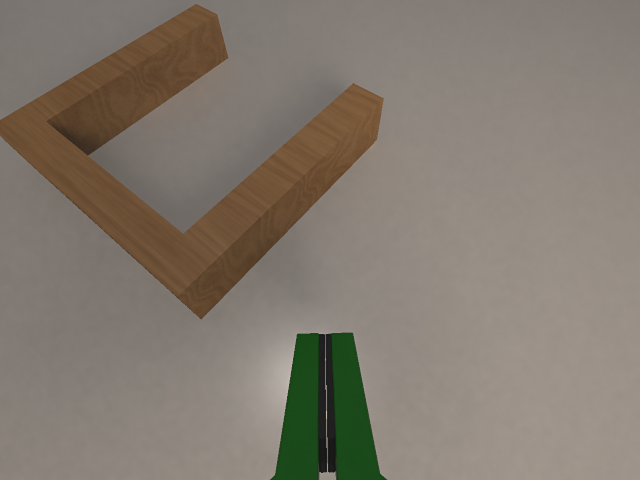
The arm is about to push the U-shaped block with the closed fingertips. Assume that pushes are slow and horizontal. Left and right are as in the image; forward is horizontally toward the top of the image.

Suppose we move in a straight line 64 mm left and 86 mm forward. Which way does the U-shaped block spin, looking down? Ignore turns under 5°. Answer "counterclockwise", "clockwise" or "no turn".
no turn
